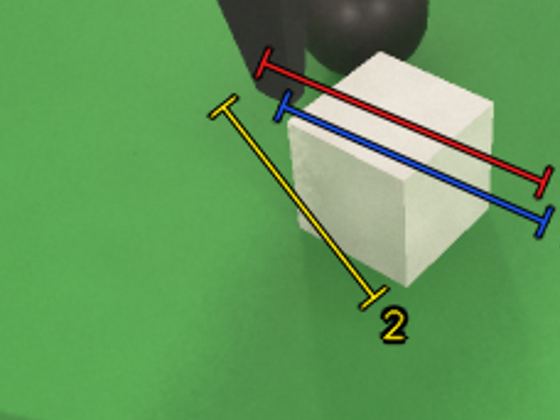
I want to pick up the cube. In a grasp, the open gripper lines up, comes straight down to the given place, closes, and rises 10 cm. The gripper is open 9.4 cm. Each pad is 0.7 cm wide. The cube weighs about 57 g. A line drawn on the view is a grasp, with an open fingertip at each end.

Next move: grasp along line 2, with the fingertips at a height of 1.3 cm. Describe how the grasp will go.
A finger catches its edge, and pushes it aside.
